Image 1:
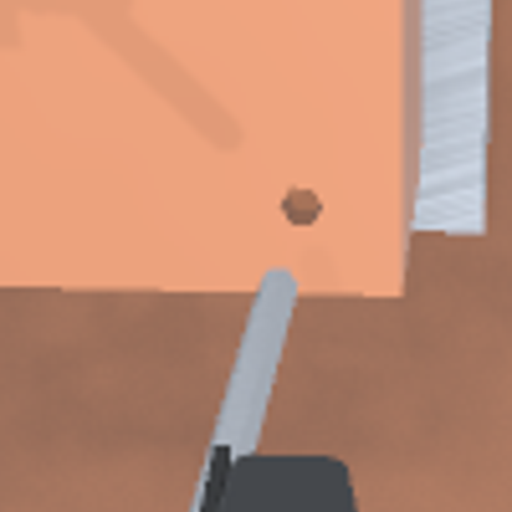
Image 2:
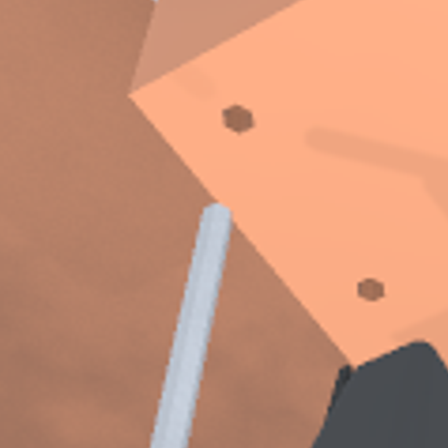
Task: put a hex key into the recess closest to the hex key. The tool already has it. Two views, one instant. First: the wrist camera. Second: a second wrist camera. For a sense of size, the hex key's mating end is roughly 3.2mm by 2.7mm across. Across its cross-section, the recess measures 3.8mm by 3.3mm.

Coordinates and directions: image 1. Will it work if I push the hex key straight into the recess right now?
Yes. It's lined up and straight, so push it straight in.
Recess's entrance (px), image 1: (301, 206)
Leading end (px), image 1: (279, 284)
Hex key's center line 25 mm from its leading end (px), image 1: (239, 422)
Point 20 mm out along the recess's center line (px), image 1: (275, 296)
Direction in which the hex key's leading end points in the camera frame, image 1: [0.06, -0.56, 0.83]
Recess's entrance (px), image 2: (238, 119)
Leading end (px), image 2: (218, 214)
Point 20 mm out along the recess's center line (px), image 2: (215, 228)
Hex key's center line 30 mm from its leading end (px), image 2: (176, 412)
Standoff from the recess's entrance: 17.5 mm
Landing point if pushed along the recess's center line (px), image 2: (238, 119)
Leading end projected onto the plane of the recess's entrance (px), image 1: (301, 206)
